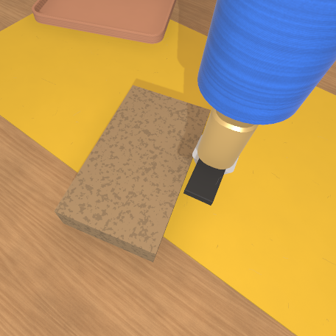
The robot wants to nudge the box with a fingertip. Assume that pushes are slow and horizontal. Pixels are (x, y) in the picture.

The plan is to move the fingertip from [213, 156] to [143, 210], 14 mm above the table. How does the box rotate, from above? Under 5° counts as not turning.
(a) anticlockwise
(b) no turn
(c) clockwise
c
